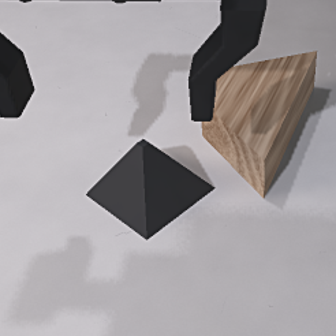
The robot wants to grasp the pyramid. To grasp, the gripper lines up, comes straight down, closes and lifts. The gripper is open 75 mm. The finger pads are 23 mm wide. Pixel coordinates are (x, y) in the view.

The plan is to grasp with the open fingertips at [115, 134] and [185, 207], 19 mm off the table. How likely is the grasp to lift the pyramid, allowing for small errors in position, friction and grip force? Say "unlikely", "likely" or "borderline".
borderline
